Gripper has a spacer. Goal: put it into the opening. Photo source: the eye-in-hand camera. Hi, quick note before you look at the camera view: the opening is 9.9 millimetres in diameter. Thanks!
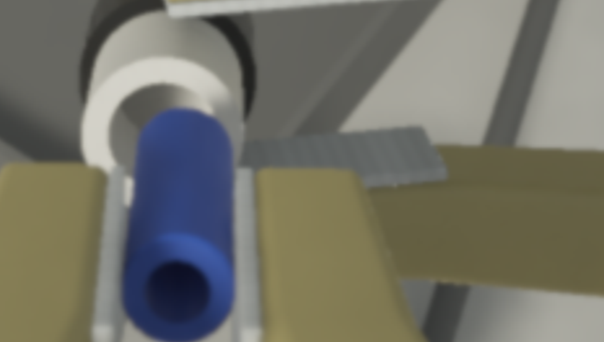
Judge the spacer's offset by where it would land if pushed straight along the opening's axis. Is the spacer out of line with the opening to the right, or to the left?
right
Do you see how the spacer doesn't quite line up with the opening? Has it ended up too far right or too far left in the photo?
It's ended up too far right.
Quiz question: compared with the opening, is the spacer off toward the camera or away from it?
Toward it
